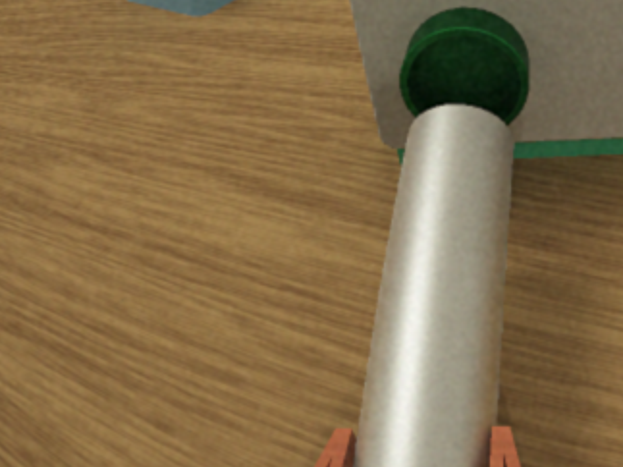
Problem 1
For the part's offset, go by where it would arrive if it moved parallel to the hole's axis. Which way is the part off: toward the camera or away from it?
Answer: Away from the camera, 7.0 mm.

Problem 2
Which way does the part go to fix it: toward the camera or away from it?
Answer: Toward the camera, 7.0 mm.

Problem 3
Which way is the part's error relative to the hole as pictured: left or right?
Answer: Right

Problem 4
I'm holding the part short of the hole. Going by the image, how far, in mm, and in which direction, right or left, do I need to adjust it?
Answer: 1.4 mm, left

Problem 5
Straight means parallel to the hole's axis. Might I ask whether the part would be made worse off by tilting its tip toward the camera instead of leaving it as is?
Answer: Yes
